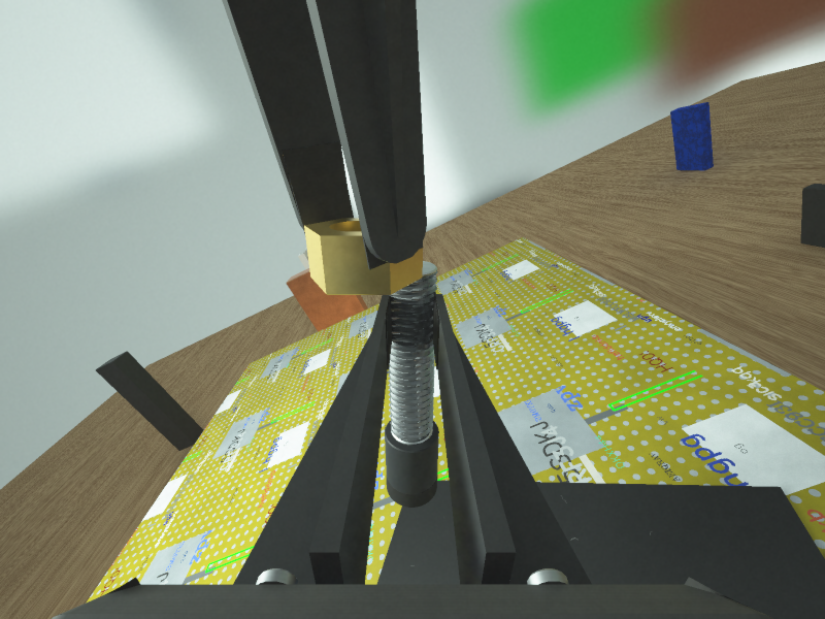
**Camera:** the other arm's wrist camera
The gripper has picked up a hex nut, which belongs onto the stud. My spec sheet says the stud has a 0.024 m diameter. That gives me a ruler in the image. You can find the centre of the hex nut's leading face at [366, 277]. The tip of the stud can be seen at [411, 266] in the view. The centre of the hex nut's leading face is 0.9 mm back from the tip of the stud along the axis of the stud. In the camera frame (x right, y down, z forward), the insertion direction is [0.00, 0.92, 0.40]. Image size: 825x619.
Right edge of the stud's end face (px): [435, 266]
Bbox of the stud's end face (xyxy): [387, 260, 435, 273]
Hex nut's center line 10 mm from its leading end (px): [365, 253]
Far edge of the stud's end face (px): [410, 260]
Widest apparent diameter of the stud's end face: 48 px
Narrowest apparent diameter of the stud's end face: 14 px
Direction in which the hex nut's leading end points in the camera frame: [0.00, 0.92, 0.40]
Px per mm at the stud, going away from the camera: 0.6
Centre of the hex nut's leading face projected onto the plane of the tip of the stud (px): [366, 279]
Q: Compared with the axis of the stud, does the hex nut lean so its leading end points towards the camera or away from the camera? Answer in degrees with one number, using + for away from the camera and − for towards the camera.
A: 0
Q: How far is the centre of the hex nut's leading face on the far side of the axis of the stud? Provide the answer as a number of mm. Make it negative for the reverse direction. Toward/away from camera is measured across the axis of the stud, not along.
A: -17.8
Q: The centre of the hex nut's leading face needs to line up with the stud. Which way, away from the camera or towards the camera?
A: Away
